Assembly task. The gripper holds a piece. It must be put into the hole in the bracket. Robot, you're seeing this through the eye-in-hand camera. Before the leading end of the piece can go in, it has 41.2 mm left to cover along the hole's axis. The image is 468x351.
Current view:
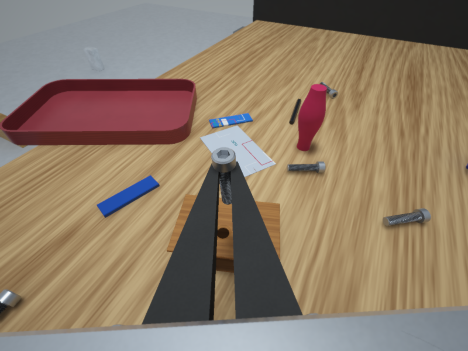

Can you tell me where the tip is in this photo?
(228, 199)

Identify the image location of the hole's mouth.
(222, 232)

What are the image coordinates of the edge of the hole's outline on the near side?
(223, 237)

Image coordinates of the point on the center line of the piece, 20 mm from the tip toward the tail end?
(225, 178)

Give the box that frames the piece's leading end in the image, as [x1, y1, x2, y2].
[222, 194, 234, 204]

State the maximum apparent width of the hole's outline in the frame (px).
13

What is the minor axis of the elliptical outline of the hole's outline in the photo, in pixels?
11

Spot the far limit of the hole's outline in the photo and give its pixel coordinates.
(222, 226)

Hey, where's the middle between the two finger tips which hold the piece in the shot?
(225, 165)

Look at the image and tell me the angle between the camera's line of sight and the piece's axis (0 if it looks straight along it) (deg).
36

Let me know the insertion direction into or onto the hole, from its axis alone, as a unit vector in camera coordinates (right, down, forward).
[0.00, 0.70, 0.72]

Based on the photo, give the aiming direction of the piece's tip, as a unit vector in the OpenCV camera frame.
[0.05, 0.67, 0.74]

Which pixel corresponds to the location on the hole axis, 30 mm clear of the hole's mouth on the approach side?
(221, 208)

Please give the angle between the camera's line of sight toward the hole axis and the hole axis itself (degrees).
31

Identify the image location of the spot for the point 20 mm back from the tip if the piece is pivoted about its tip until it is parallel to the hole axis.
(227, 177)

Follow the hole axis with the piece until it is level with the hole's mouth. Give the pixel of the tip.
(229, 234)

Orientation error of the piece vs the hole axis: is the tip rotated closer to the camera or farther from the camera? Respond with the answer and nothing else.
farther

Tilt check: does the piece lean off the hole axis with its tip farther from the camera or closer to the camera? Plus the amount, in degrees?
2° farther

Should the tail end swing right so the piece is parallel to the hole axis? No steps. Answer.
yes

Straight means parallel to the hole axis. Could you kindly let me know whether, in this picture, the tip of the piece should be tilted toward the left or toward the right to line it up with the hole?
The tip should be tilted toward the left.

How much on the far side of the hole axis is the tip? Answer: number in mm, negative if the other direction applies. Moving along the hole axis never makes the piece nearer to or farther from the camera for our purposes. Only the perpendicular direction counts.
-2.1

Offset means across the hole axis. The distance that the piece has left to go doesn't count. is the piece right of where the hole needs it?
yes

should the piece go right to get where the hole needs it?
no
